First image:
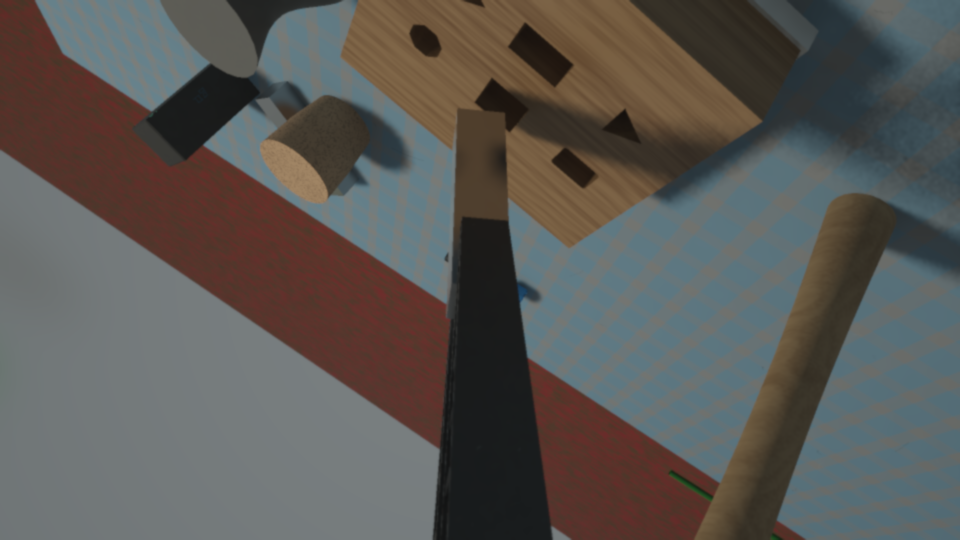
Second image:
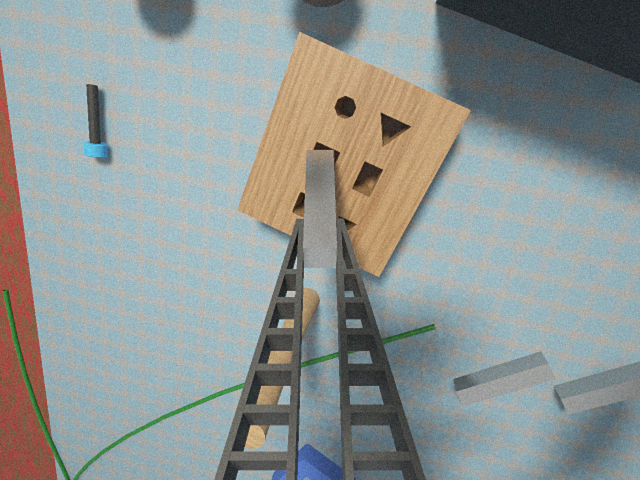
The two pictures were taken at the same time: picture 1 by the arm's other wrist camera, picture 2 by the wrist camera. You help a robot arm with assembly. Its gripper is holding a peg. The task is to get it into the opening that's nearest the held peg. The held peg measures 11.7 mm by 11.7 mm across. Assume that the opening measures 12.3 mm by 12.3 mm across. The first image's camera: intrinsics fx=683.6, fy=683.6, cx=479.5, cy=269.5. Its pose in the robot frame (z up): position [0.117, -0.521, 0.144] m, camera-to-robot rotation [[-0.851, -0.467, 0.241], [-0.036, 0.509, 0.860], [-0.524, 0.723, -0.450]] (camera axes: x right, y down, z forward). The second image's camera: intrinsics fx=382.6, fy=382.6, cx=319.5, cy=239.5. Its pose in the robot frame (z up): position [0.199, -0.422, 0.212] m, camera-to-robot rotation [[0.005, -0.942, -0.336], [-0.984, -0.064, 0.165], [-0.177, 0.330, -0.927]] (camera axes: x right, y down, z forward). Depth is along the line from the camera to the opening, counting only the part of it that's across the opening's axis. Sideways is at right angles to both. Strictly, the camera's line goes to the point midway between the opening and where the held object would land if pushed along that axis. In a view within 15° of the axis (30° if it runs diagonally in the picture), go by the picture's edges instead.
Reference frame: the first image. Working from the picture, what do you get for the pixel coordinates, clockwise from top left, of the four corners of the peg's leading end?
(457, 107), (504, 112), (498, 149), (452, 145)
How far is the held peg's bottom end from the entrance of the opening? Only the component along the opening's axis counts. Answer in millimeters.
10.1 mm
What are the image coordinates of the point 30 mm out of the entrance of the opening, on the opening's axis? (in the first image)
(436, 184)
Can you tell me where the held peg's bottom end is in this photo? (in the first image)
(478, 129)
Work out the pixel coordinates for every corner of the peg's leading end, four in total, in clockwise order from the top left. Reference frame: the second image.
(306, 149), (333, 149), (332, 170), (307, 170)
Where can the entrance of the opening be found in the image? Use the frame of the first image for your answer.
(501, 106)
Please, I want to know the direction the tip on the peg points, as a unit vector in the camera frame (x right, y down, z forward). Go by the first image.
[0.00, -0.77, 0.64]
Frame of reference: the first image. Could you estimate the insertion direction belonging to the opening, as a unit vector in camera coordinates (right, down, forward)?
[0.52, -0.72, 0.45]
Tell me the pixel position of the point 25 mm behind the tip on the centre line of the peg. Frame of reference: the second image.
(319, 200)
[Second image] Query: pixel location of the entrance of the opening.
(323, 159)
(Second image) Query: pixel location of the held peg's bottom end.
(319, 160)
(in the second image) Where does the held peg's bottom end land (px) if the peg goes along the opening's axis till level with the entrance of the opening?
(323, 157)
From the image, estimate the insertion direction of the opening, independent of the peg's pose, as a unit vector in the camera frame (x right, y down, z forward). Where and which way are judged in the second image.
[0.18, -0.33, 0.93]
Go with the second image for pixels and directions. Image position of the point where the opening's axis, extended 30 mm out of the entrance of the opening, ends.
(310, 169)
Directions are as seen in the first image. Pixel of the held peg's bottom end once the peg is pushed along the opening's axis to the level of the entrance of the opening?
(498, 104)
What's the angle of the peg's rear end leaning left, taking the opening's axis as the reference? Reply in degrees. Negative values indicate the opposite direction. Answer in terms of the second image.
-9
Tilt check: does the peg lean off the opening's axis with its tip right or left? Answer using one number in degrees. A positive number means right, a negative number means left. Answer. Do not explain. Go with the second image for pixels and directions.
-9
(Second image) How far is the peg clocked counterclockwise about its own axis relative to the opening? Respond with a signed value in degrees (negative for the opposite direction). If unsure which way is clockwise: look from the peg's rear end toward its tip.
20
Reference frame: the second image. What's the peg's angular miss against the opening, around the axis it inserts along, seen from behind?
20 degrees counterclockwise
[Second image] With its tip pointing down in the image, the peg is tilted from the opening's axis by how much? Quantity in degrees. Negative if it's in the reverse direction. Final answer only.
-31
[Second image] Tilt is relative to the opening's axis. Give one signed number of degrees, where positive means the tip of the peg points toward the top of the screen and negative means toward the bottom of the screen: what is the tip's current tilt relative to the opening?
31
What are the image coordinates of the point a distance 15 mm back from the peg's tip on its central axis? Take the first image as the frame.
(478, 170)
